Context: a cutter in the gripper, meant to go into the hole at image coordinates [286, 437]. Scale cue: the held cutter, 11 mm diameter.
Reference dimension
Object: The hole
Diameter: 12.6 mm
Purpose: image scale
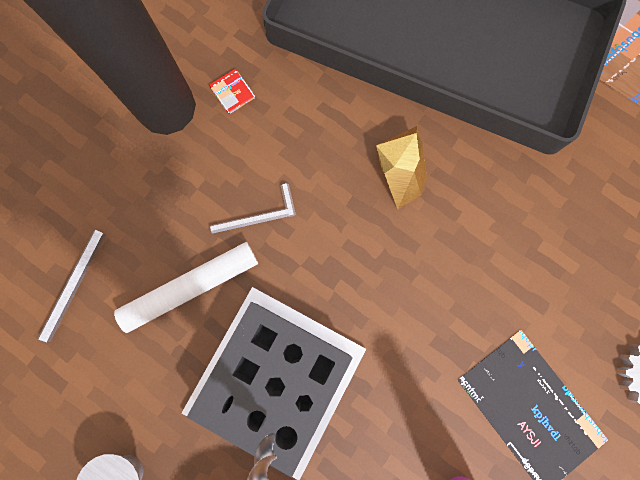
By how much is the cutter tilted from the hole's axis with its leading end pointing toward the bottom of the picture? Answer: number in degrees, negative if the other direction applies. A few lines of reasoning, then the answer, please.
Leading end at (269, 441)
30 mm back along its center line: (262, 468)
If it were straight, that would be at (263, 457)
The difference has a component of 11.5 px toward the bottom of the picture
At about 2.25 px/mm, that's 11.5 / 2.25 = 5.1 mm
Its back end leans asin(5.1 / 30) = 10° that way, so its leading end points toward the top of the picture
Answer: -10
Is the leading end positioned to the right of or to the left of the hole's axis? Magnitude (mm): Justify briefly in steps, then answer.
Leading end at (269, 441), hole at (286, 437)
Gap along the axis ≈ 13.9 mm
Pushed straight in, it lands at (271, 436)
Its miss has a component of 14.8 px to the left
Scale that way ≈ 1.78 px/mm
Offset = 14.8 / 1.78 = 8.3 mm
Answer: left, 8.3 mm
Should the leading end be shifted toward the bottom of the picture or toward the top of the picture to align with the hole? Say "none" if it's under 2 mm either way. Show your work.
Leading end at (269, 441), hole at (286, 437)
Gap along the axis ≈ 13.9 mm
Pushed straight in, it lands at (271, 436)
Its miss has a component of 2.0 px toward the top of the picture
Scale that way ≈ 1.88 px/mm
Offset = 2.0 / 1.88 = 1.1 mm
Answer: none
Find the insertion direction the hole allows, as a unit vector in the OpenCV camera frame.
[-0.01, 0.17, 0.99]
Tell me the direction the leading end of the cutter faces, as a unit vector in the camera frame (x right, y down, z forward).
[0.00, 0.00, 1.00]
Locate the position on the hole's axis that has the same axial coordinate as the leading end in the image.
(284, 444)
